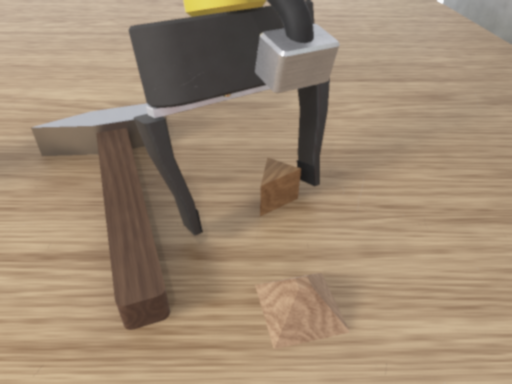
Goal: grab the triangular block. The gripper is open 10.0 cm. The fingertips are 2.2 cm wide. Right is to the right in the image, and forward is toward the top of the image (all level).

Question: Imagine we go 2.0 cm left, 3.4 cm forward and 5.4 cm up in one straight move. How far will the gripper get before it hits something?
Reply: All the way
